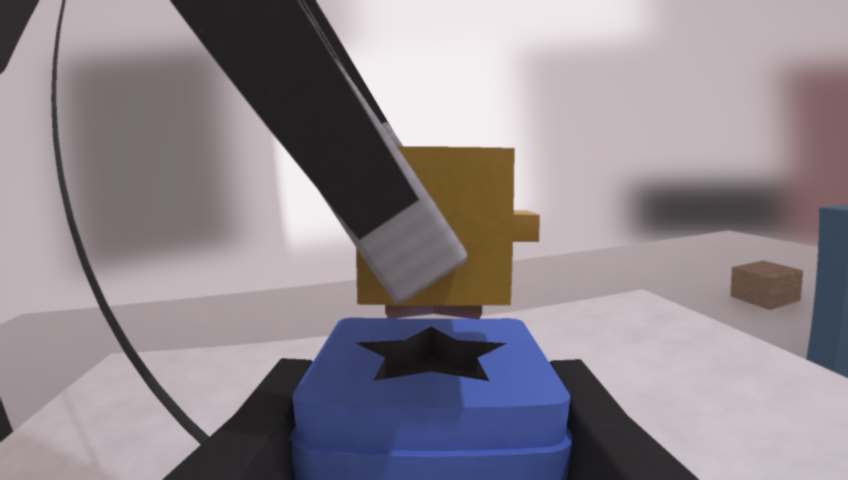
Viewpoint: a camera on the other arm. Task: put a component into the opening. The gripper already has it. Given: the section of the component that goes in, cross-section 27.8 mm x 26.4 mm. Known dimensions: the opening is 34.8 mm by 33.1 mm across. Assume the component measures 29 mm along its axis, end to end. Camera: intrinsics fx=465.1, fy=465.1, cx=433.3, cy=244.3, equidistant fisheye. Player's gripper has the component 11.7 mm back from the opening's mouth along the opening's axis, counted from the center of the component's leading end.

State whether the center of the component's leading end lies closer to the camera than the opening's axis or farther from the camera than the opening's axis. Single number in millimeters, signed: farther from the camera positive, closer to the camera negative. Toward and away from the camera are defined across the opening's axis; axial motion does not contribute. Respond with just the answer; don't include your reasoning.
-2.4
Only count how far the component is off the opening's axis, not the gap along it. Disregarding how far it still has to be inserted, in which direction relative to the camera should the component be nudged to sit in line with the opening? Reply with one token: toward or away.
away
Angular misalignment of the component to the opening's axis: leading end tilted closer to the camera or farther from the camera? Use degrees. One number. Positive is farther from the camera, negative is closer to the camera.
0
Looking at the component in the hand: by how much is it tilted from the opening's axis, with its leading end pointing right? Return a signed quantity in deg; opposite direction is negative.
0
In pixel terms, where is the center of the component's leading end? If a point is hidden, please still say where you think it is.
(433, 303)
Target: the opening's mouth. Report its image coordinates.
(431, 352)
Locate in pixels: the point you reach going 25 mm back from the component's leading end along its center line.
(434, 177)
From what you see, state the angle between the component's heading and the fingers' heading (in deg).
34°
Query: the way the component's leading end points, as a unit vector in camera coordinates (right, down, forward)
[-0.01, 0.99, 0.14]
